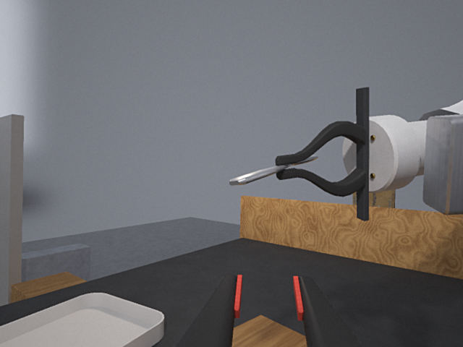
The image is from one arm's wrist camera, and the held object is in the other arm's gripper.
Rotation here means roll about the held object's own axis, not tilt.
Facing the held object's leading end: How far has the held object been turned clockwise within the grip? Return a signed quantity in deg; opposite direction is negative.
-10
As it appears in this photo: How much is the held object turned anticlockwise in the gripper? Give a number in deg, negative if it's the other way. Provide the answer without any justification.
+10
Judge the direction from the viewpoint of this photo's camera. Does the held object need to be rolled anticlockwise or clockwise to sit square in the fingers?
clockwise
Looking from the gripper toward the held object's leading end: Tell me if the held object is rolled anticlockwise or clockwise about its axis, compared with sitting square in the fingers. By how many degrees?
clockwise, 10 degrees
